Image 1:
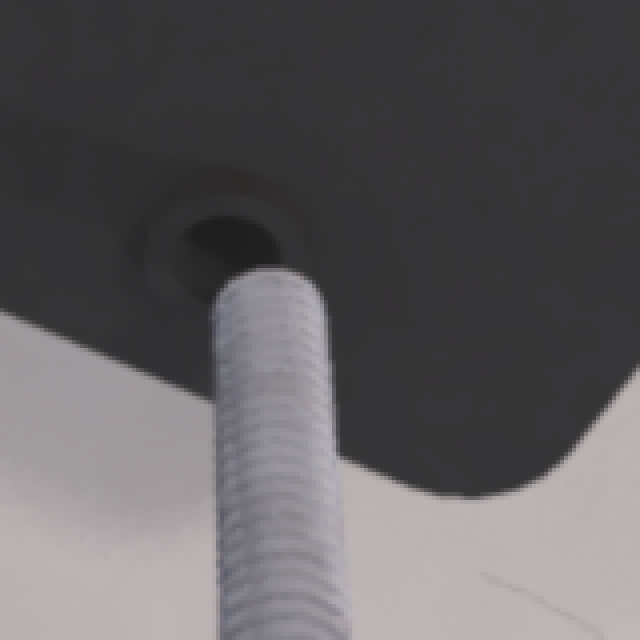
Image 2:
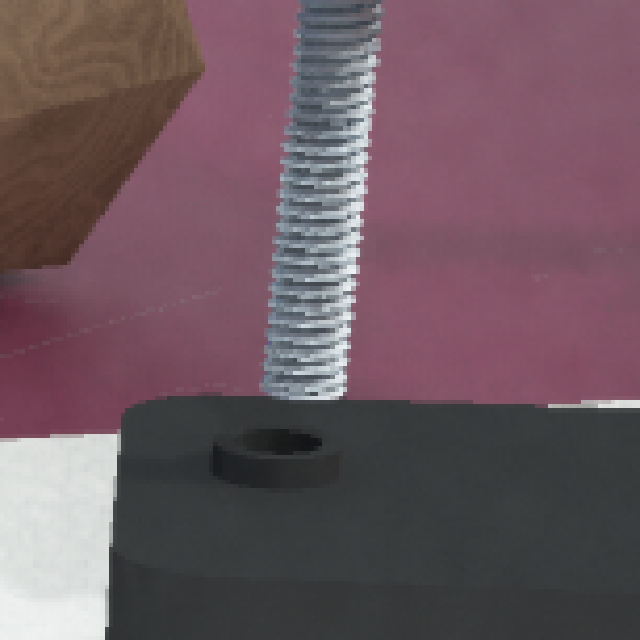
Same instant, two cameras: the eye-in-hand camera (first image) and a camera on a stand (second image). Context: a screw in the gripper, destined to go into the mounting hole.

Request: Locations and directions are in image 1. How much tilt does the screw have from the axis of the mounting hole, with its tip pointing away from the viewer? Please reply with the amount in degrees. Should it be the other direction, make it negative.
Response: 1
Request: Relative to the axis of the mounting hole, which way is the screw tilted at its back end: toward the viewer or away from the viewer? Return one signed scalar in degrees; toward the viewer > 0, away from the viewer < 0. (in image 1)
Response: 1
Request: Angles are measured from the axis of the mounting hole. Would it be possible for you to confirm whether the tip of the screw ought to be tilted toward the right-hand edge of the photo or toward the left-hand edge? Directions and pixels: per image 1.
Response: It ought to be tilted toward the right-hand edge.
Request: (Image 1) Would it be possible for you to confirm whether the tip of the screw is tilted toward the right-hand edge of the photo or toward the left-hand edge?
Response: It is tilted toward the left-hand edge.
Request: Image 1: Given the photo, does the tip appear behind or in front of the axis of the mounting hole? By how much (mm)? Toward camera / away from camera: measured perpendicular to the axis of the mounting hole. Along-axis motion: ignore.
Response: In front, 1 mm
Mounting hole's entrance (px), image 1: (226, 261)
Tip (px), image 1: (268, 310)
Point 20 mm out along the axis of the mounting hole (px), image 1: (216, 468)
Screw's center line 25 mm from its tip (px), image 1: (282, 598)
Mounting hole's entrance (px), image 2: (278, 441)
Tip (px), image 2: (302, 390)
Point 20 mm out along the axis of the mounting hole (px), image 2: (291, 232)
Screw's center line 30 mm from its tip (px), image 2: (333, 72)
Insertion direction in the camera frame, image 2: [0.01, 0.92, 0.39]
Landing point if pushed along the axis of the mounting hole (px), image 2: (298, 450)
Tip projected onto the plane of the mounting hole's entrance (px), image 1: (269, 257)
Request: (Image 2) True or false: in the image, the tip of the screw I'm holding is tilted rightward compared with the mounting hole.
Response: False
